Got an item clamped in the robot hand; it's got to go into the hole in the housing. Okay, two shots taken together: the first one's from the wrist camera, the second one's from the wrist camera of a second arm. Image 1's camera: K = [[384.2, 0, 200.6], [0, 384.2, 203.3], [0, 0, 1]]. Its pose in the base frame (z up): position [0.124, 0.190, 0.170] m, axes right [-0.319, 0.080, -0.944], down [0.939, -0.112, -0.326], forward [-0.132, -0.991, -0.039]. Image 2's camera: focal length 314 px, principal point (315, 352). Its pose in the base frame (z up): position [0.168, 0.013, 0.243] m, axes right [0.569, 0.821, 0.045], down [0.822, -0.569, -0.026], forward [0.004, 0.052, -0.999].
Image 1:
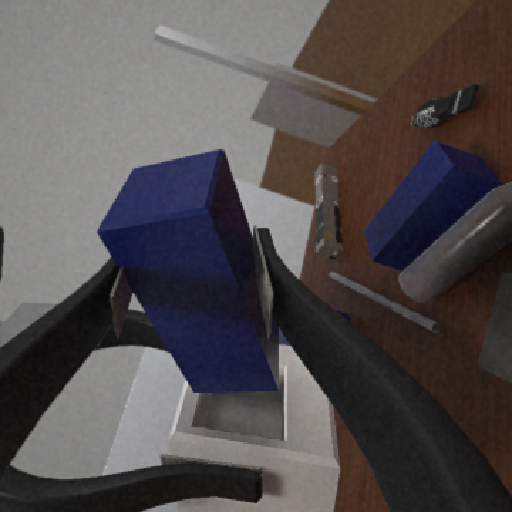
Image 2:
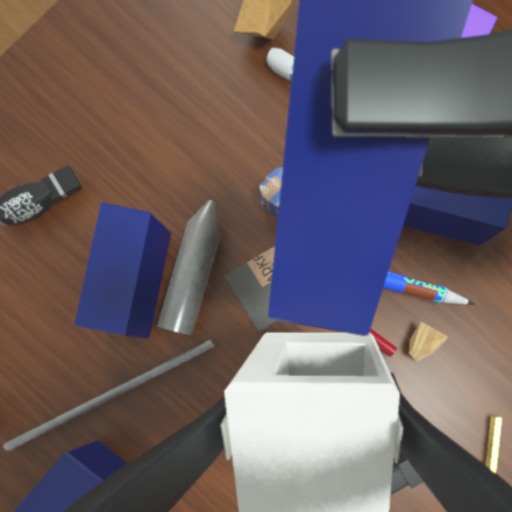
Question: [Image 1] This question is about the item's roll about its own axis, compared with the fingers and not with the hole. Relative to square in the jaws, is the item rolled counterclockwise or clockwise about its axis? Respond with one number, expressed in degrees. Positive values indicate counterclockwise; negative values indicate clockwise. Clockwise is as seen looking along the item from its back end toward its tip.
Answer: -8.8

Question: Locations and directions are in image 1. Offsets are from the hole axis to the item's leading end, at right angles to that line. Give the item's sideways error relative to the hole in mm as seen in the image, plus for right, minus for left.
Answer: -1 mm

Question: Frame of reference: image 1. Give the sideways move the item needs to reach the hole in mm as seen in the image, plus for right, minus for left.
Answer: +1 mm

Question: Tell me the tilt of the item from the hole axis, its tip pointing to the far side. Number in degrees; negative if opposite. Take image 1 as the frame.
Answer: 9.7

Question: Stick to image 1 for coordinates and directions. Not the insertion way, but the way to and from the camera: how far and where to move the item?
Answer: 2 mm closer to the camera

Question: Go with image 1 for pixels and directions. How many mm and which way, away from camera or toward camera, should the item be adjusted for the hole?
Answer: 2 mm toward the camera.

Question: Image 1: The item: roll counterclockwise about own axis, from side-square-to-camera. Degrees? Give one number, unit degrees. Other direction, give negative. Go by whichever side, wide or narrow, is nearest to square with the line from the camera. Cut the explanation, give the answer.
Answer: -26.0

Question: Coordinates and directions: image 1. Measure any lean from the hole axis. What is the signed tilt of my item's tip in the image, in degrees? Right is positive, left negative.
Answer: 14.8°

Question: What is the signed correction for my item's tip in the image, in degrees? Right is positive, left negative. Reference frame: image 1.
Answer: -14.8°

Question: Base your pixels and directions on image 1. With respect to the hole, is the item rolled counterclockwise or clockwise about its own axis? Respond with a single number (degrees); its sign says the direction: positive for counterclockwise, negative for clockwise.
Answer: 0.3
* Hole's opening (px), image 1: (242, 393)
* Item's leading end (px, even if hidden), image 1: (239, 354)
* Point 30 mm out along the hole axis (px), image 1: (242, 339)
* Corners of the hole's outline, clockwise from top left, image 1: (210, 356), (284, 365), (284, 438), (194, 424)
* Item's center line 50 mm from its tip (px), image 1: (200, 266)
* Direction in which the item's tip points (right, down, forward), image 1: [0.32, 0.79, 0.52]
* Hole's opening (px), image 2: (325, 357)
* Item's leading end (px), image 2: (320, 307)
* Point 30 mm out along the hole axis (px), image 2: (325, 278)
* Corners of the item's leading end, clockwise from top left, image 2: (284, 284), (358, 298), (363, 336), (271, 319)
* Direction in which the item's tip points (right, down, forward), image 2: [-0.17, 0.82, 0.55]
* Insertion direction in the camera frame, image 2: [0.01, 0.94, 0.34]
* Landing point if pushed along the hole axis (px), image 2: (320, 358)
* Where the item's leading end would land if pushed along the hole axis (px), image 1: (239, 388)
